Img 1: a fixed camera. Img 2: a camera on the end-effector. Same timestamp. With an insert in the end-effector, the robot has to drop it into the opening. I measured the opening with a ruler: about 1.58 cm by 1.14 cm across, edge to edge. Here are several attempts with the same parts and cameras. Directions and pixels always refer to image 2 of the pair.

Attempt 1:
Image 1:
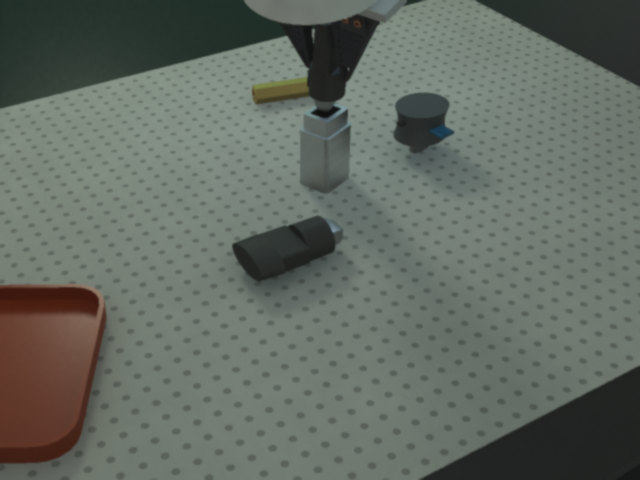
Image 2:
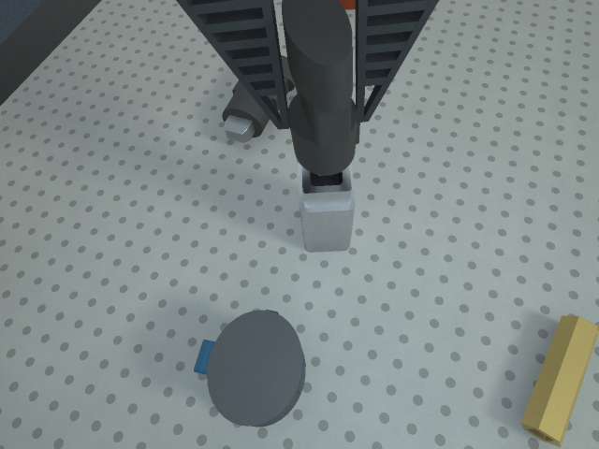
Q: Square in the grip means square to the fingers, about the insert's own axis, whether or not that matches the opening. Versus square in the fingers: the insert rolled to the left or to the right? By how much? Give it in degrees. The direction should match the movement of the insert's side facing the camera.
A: right, 13 degrees

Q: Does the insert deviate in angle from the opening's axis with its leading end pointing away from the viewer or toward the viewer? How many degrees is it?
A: away, 1 degree

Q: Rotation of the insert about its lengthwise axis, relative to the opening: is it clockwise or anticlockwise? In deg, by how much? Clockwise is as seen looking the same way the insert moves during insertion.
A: anticlockwise, 13 degrees

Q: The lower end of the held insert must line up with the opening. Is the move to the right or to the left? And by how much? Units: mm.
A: 0.0 mm

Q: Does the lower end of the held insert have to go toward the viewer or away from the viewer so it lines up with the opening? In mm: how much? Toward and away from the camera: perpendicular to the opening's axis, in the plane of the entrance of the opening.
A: 0.0 mm
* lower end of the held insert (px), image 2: (325, 163)
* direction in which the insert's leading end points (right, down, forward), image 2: [0.10, 0.45, 0.89]
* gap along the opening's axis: 2.7 mm

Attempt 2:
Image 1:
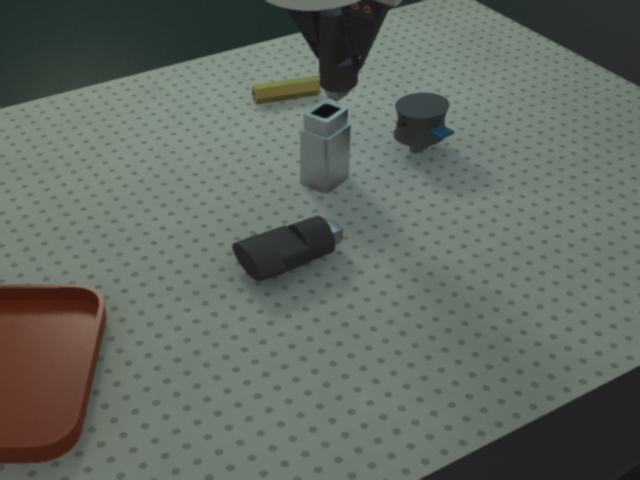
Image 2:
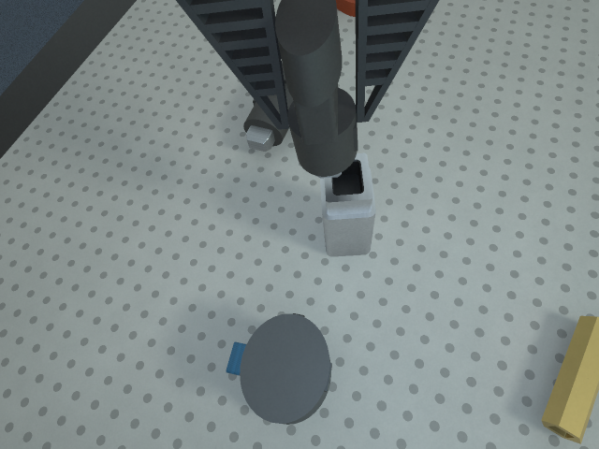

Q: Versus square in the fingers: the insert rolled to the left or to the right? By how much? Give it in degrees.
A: left, 4 degrees

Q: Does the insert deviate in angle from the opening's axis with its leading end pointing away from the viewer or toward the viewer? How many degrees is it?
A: toward, 3 degrees

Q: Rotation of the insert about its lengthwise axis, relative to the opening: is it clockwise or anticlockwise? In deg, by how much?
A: clockwise, 4 degrees

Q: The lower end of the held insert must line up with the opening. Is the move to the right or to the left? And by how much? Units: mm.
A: right, 6.7 mm

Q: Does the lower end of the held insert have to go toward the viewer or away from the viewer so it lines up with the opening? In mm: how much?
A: away, 2.8 mm
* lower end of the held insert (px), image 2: (329, 166)
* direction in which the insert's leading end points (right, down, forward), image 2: [0.16, 0.51, 0.84]
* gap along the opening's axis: 11.2 mm

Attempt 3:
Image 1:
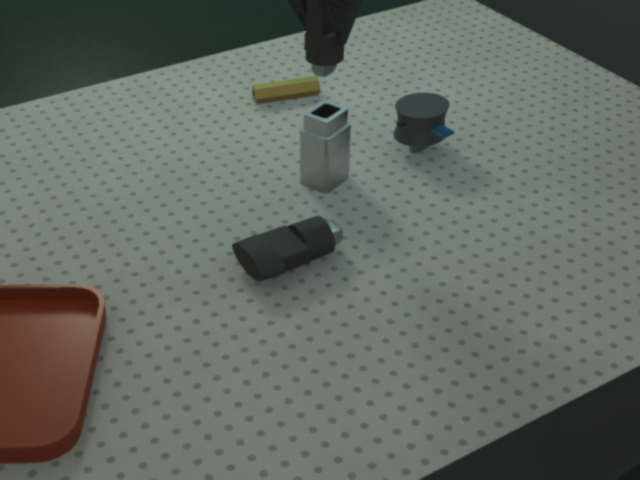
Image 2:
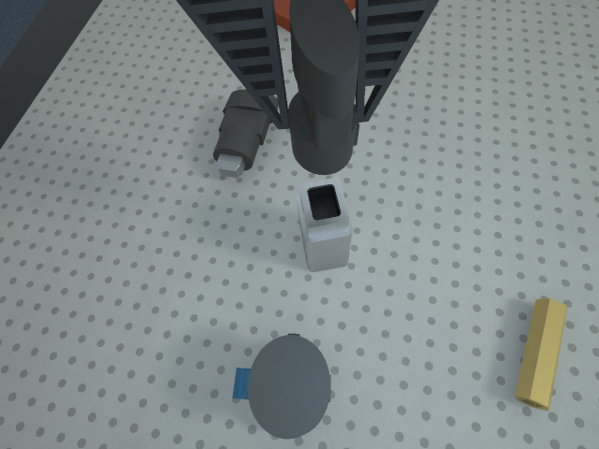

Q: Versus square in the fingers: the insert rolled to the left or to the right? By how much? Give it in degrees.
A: right, 11 degrees

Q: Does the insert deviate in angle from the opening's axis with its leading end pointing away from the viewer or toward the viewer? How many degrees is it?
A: away, 3 degrees

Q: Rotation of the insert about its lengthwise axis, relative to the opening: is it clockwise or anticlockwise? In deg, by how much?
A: anticlockwise, 2 degrees

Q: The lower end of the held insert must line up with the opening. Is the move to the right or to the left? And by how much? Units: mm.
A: right, 0.5 mm

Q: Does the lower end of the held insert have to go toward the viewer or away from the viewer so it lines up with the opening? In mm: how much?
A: toward, 2.7 mm
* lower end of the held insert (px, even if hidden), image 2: (322, 160)
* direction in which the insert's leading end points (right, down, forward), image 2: [0.05, 0.41, 0.91]
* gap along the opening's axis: 26.2 mm

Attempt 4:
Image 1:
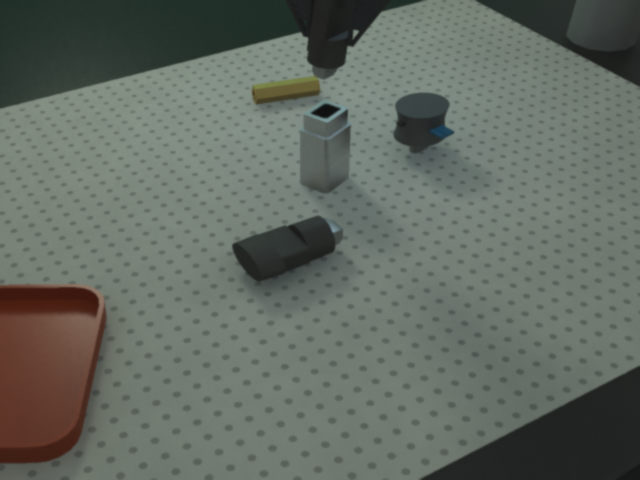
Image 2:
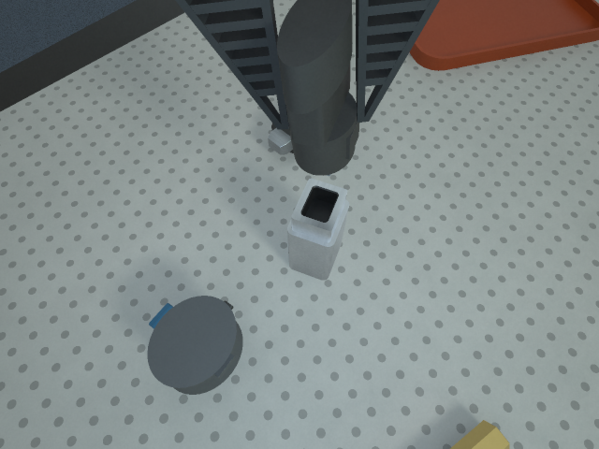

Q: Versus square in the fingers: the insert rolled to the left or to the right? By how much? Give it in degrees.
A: left, 22 degrees

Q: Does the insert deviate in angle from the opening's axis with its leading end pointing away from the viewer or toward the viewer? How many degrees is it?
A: away, 4 degrees

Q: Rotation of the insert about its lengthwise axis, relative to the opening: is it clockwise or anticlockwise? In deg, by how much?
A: 0 degrees

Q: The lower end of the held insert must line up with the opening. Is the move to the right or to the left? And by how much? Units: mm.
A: left, 0.7 mm

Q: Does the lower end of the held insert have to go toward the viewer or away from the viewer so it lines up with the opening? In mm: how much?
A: toward, 2.3 mm
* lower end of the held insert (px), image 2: (325, 163)
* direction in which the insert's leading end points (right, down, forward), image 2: [0.10, 0.45, 0.89]
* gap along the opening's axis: 24.6 mm

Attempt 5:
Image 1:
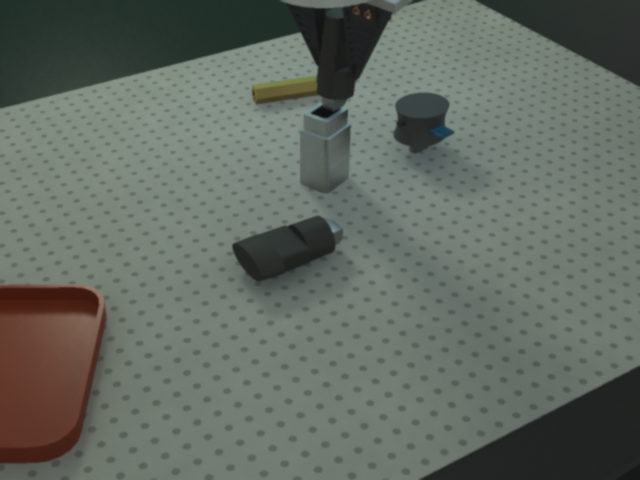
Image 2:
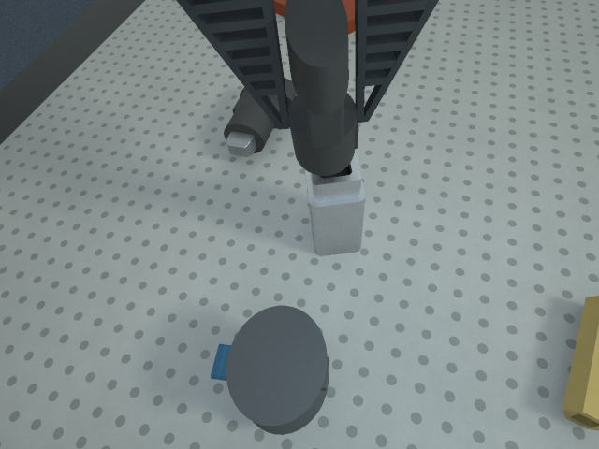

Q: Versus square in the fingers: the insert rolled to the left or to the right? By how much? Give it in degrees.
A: right, 3 degrees

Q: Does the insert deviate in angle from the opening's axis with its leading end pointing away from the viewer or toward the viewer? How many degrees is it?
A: away, 8 degrees

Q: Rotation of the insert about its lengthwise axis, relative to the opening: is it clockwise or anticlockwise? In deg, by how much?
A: clockwise, 1 degree

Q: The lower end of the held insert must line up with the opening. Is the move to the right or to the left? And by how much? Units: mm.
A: right, 3.1 mm

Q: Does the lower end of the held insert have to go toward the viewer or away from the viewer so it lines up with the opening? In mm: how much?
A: away, 3.3 mm
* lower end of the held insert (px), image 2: (325, 163)
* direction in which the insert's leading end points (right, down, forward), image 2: [0.10, 0.45, 0.89]
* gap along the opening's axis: 2.3 mm

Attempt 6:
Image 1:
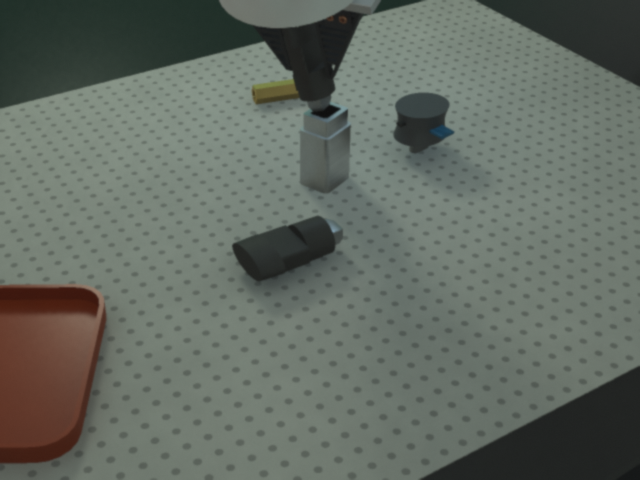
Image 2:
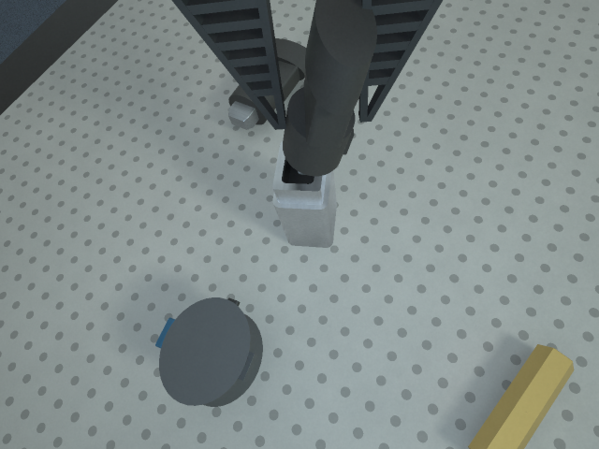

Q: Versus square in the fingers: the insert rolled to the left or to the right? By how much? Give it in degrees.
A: 0 degrees

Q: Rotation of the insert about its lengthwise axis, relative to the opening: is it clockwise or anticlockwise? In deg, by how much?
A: anticlockwise, 9 degrees

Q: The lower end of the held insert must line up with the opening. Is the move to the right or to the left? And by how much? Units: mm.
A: left, 3.3 mm

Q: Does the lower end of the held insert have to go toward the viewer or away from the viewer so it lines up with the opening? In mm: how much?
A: away, 1.1 mm
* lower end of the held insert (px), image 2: (308, 163)
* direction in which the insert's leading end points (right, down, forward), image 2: [-0.13, 0.46, 0.88]
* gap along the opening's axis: 1.1 mm
